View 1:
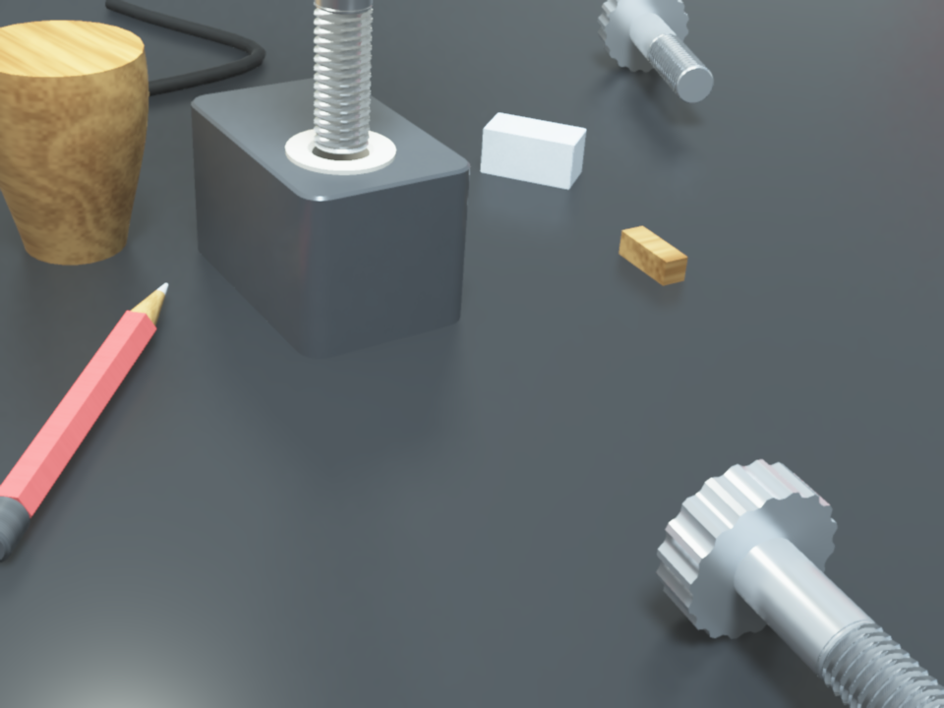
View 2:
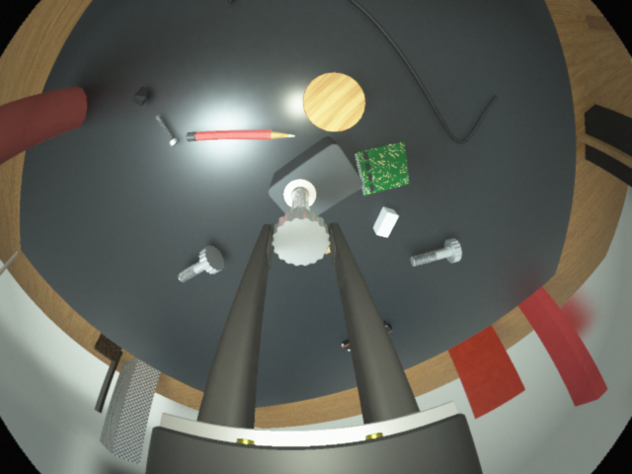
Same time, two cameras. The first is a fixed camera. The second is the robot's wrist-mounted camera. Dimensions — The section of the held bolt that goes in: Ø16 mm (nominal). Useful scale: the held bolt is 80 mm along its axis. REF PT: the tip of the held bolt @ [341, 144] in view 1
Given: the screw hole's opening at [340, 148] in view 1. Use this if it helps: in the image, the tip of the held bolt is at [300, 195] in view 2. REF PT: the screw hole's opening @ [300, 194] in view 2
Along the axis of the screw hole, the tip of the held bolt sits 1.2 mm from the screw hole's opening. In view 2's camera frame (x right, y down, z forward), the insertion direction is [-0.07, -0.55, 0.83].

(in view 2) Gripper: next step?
It's lined up and straight, so slide it straight in.
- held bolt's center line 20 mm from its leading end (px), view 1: [342, 76]
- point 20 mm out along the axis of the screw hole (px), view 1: [341, 80]
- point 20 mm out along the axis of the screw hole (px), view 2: [300, 203]
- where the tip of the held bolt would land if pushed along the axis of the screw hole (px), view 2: [300, 195]
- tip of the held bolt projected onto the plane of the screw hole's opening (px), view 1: [341, 147]
